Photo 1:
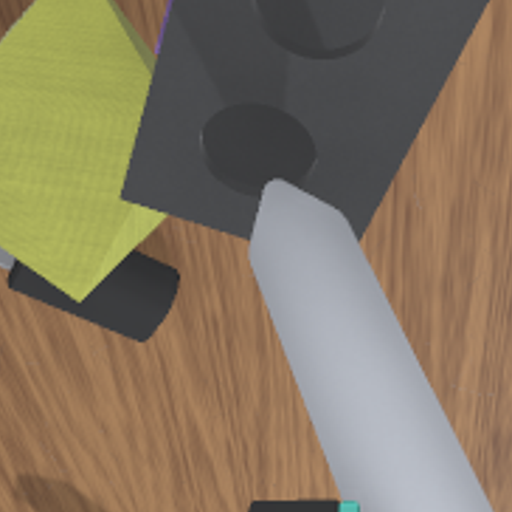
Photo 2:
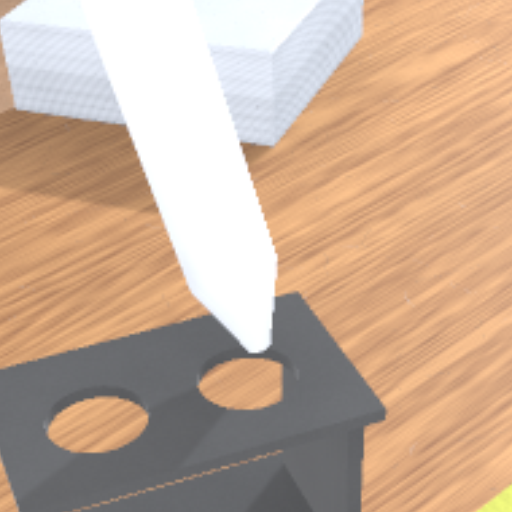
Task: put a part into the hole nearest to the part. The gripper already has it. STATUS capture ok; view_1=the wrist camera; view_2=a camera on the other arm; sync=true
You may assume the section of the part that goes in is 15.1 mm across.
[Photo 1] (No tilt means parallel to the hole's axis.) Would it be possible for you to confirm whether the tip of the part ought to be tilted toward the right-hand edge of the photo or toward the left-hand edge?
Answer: It ought to be tilted toward the right-hand edge.

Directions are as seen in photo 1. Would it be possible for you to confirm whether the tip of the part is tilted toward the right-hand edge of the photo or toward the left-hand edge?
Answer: It is tilted toward the left-hand edge.

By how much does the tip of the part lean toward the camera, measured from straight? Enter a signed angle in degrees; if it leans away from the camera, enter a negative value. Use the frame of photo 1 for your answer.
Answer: -8°

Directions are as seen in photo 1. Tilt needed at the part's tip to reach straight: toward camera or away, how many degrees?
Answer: Toward, 8°

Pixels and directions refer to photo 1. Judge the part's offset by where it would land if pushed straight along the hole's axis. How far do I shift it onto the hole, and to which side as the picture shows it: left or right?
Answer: 3.4 mm to the left

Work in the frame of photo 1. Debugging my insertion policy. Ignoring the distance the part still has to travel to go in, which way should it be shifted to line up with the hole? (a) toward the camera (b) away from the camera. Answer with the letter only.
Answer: a

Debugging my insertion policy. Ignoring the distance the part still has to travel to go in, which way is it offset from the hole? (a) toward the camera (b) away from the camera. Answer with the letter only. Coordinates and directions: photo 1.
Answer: b
